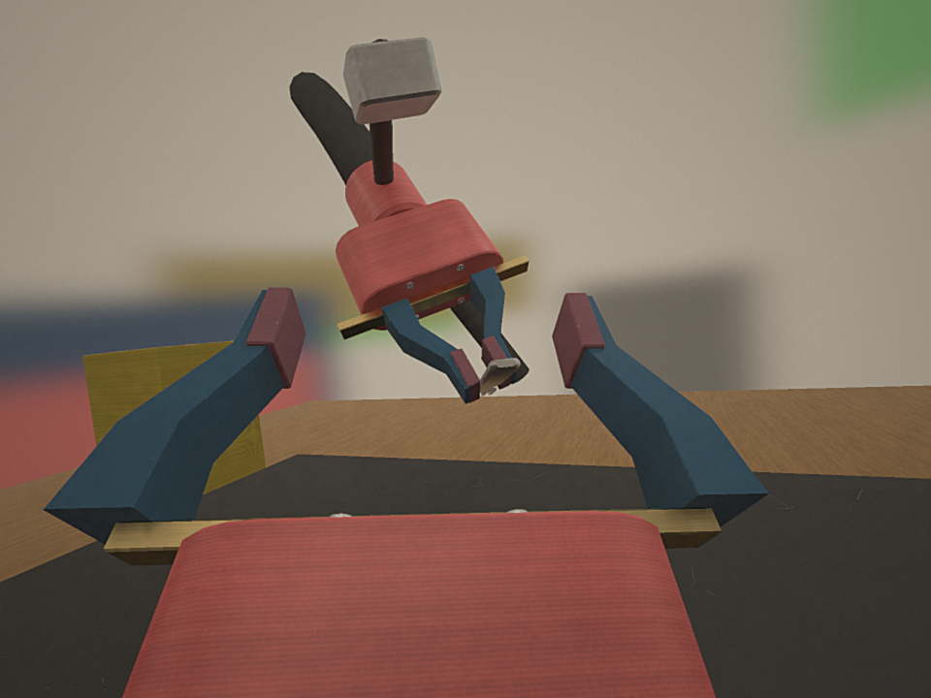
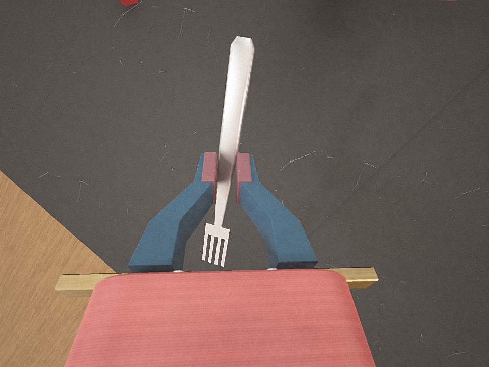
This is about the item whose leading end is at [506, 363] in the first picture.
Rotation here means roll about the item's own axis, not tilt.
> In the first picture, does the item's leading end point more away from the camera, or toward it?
Toward
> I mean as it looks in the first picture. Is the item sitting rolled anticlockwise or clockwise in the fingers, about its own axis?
Clockwise
